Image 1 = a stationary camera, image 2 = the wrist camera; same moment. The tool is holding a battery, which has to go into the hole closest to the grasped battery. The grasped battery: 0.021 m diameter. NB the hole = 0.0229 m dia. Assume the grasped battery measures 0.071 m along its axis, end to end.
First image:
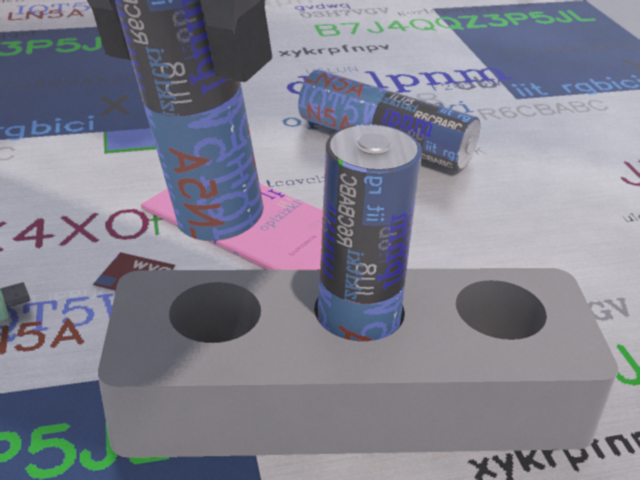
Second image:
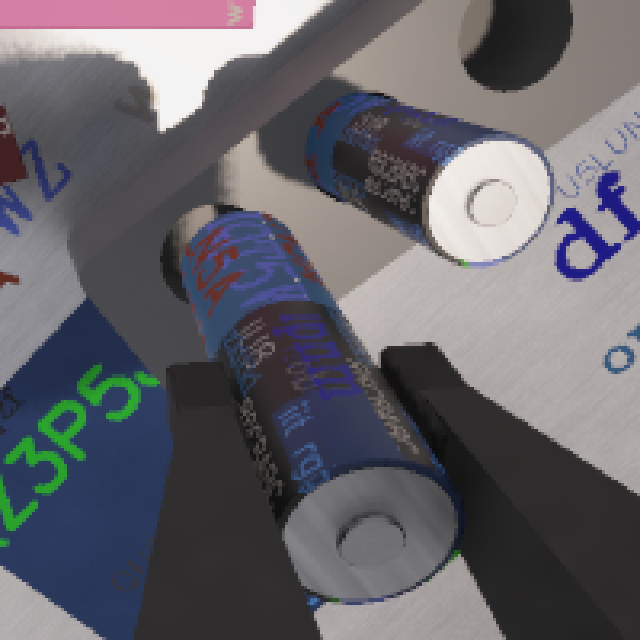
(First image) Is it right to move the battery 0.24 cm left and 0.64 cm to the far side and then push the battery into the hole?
No. That move goes the wrong way. Swing the battery's back end 8° right and 3° to the far side, pivoting on its tip. Move the battery 0.24 cm left and 0.64 cm to the near side. Then slide it straight in.
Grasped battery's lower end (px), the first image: x=220, y=213
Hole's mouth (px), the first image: x=215, y=311
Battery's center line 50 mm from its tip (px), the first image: x=174, y=17
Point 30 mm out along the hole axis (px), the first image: x=210, y=212
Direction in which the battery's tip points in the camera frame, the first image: [0.11, 0.76, 0.64]
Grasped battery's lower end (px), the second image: x=239, y=264
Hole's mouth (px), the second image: x=215, y=257
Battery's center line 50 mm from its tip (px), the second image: x=317, y=428
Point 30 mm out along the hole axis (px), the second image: x=259, y=306
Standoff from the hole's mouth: 2.51 cm
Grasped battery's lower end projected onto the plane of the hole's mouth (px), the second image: x=204, y=228
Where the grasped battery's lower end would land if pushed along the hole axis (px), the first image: x=224, y=294
